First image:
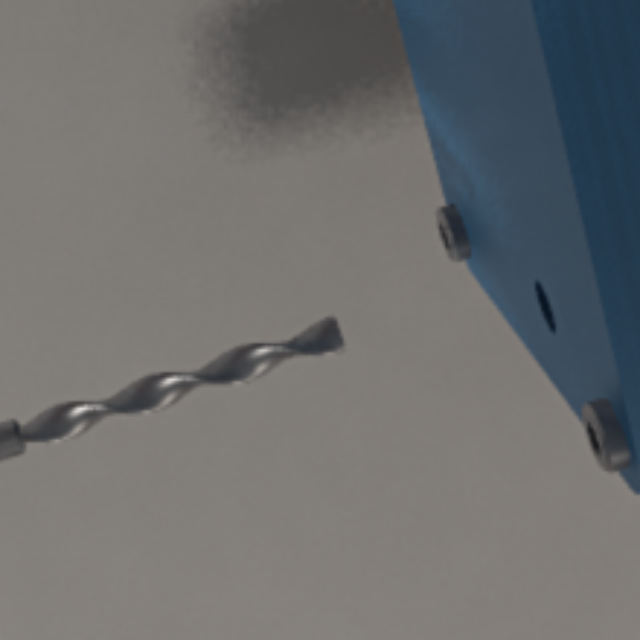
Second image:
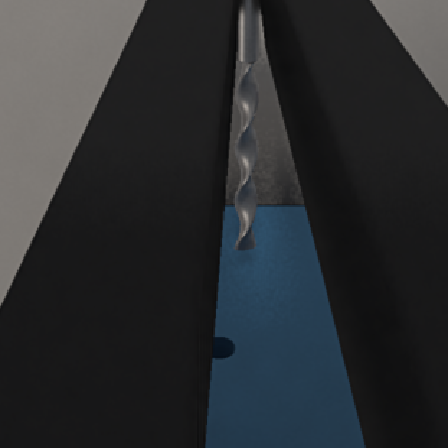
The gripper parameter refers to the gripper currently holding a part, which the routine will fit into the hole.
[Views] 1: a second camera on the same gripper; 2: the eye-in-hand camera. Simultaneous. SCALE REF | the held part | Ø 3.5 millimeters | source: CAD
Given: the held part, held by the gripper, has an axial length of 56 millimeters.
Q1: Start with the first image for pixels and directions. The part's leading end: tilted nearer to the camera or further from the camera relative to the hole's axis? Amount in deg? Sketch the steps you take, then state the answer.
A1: If it were straight, the part would be seen about 85° from end-on
It's seen about 85° from end-on
Its rear end leans 85 - 85 = 0°
Answer: 0 degrees

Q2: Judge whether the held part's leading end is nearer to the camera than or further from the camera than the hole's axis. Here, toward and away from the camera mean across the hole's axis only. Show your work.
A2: The first image: leading end at (340, 333), hole at (545, 306)
The second image: leading end at (245, 247), hole at (219, 347)
Let g be the gap along the axis, d the offset away from the first image's camera, and s the offset downward in the first image
s ≈ -3.4 mm
In the first image it looks 17.8 mm out along the axis: 0.98 g + 0.17 d = 17.8
In the second image it looks 3.9 mm across the axis (right is positive): -0.45 d - 0.89 s = 3.9
Solving: g = 18.5 mm, d = -1.9 mm
Answer: Nearer

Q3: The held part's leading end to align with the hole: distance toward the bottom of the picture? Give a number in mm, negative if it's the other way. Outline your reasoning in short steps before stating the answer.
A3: Leading end at (340, 333), hole at (545, 306)
Gap along the axis ≈ 18.4 mm
Pushed straight in, it lands at (536, 270)
Its miss has a component of 37.7 px toward the top of the picture
Scale that way ≈ 10.93 px/mm
Offset = 37.7 / 10.93 = 3.4 mm
Answer: 3.4
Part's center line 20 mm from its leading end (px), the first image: (133, 399)
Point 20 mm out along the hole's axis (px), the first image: (334, 373)
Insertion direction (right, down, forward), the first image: [0.94, -0.31, -0.14]
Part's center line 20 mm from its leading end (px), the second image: (246, 128)
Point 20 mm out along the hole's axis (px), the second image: (219, 237)
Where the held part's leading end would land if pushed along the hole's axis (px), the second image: (244, 347)
